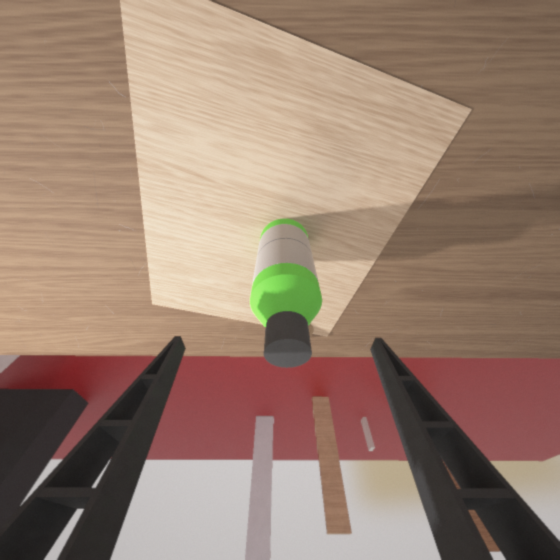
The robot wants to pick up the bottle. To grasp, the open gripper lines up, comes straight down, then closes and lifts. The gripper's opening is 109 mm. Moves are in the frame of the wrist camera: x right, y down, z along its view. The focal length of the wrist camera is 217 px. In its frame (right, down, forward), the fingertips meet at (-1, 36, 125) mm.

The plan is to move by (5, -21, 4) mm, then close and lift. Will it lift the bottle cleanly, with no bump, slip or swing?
No
